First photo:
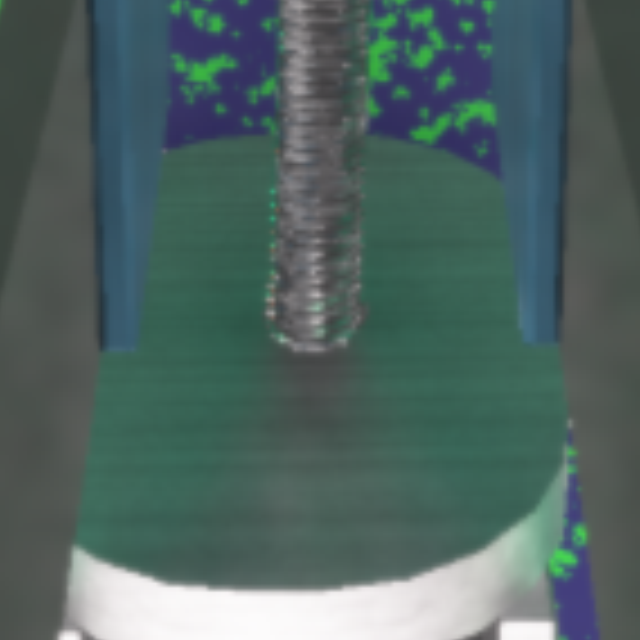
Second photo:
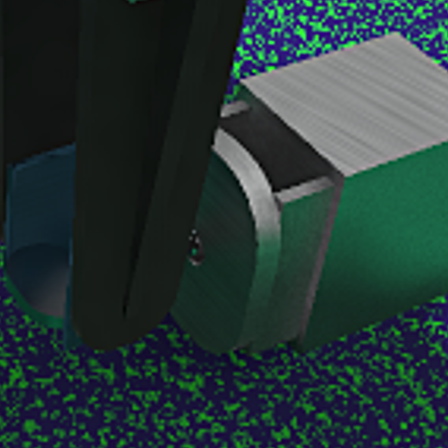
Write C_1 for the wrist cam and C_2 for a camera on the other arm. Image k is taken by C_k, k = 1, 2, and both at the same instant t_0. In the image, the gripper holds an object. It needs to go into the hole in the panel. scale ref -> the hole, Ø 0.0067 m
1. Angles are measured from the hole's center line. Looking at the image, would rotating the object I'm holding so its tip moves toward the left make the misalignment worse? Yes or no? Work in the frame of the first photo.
Yes

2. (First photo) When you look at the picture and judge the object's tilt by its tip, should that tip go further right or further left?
The tip should go further right.

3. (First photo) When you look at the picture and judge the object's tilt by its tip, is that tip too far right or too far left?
The tip is too far left.

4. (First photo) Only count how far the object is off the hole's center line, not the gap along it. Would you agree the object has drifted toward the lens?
Yes

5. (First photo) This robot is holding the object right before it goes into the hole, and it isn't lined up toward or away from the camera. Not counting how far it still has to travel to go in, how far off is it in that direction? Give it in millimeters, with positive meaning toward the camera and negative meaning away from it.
+2.9 mm

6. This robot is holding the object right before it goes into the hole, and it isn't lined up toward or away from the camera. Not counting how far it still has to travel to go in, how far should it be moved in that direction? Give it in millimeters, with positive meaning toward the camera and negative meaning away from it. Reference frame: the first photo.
-2.9 mm
